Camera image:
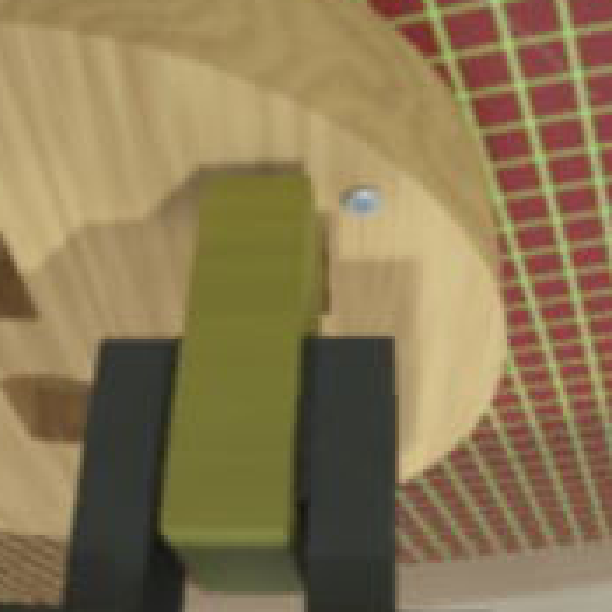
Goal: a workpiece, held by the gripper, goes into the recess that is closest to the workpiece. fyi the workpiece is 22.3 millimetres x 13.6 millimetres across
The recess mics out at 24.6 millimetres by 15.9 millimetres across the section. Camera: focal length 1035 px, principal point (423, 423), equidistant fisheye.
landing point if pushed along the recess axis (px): (269, 207)
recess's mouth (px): (276, 271)
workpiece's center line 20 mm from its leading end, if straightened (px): (262, 353)
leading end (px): (268, 226)
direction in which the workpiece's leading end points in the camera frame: [0.00, -0.90, 0.44]
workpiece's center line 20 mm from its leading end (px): (256, 353)
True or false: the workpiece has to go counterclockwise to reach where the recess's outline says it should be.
False.
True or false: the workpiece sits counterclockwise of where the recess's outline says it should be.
True.
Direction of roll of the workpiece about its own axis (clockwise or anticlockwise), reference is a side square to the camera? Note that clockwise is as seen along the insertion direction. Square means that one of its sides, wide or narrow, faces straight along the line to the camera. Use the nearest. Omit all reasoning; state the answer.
anticlockwise
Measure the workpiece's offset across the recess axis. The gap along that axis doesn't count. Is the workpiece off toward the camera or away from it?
toward
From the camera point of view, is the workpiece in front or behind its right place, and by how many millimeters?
In front, 16 mm
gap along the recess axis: 3 mm
